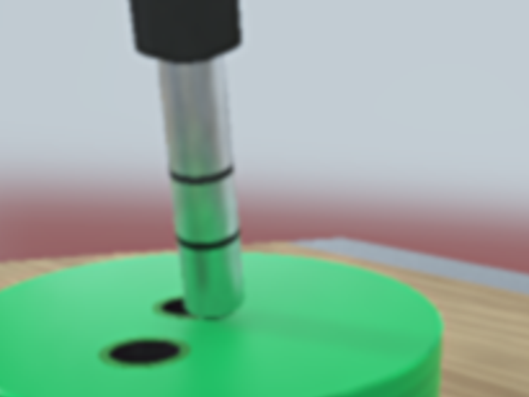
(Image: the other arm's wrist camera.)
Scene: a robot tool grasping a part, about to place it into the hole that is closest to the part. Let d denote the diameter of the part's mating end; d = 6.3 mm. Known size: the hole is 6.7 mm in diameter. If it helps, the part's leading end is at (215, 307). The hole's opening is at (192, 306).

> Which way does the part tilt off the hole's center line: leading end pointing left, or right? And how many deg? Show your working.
Leading end at (215, 307)
30 mm back along its center line: (189, 43)
If it were straight, that would be at (217, 27)
The difference has a component of 28.4 px left
At about 10.45 px/mm, that's 28.4 / 10.45 = 2.7 mm
Its rear end leans asin(2.7 / 30) = 5° that way, so its leading end points right
=> Right, 5°
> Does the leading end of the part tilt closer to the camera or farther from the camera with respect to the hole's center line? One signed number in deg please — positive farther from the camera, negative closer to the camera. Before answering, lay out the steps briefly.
If it were straight, the part would be seen about 71° from end-on
It's seen about 56° from end-on
Its rear end leans 71 - 56 = 15° closer to the camera, so its leading end points farther from the camera
=> +15
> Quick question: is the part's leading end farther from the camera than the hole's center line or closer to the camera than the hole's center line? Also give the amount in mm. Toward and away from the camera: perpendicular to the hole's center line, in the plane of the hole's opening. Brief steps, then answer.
Leading end at (215, 307), hole at (192, 306)
Gap along the axis ≈ 0.8 mm
Pushed straight in, it lands at (215, 314)
Its miss has a component of 8.8 px closer to the camera
Scale that way ≈ 2.97 px/mm
Offset = 8.8 / 2.97 = 3.0 mm
=> Closer, 3.0 mm
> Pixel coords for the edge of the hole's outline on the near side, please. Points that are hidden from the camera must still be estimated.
(191, 316)
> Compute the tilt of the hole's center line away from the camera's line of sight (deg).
72°
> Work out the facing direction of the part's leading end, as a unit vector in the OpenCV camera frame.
[-0.02, 0.90, 0.43]
